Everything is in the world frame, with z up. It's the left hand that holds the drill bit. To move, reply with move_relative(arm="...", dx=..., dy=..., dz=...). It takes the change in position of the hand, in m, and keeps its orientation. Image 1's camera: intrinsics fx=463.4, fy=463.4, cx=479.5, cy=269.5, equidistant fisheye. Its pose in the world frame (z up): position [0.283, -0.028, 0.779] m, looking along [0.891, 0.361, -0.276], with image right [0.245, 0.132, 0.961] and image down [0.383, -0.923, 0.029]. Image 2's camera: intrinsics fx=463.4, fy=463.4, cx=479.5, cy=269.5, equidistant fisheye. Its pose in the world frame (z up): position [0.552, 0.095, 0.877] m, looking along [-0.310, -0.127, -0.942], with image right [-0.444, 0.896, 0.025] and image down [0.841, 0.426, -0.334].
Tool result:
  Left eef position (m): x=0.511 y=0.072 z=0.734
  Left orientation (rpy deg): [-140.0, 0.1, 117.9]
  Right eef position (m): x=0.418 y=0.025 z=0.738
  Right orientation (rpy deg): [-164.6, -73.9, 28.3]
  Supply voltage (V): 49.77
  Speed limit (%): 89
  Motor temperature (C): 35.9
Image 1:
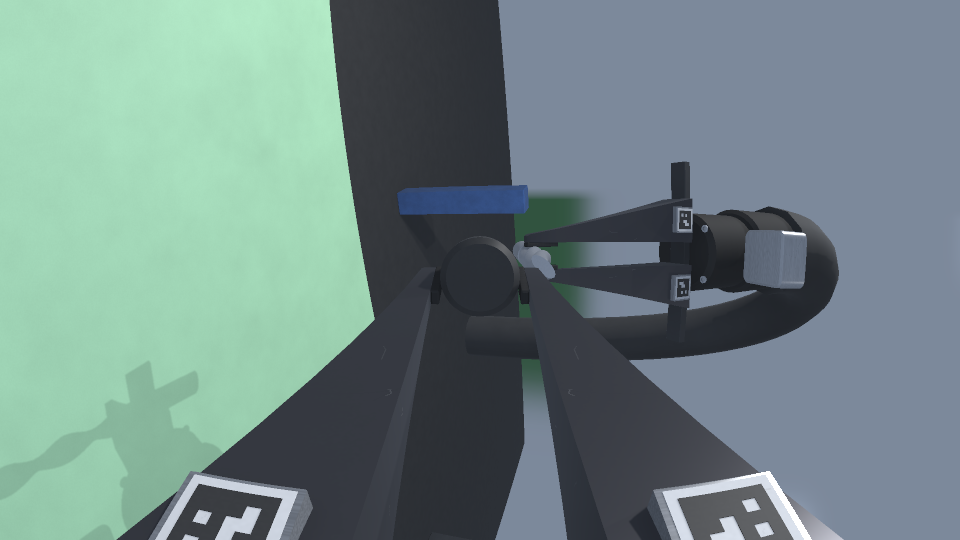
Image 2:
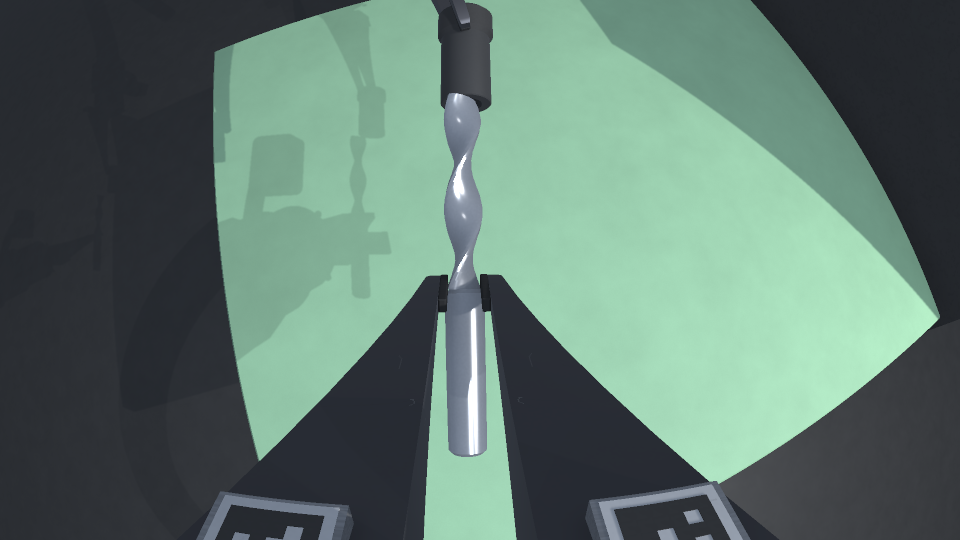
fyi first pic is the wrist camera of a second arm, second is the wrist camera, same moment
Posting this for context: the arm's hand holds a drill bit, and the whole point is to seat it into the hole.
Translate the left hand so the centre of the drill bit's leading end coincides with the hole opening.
move_relative(arm="left", dx=-0.015, dy=-0.006, dz=-0.022)

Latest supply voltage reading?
49.77 V

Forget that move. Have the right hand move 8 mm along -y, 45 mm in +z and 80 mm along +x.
move_relative(arm="right", dx=0.080, dy=-0.008, dz=0.045)
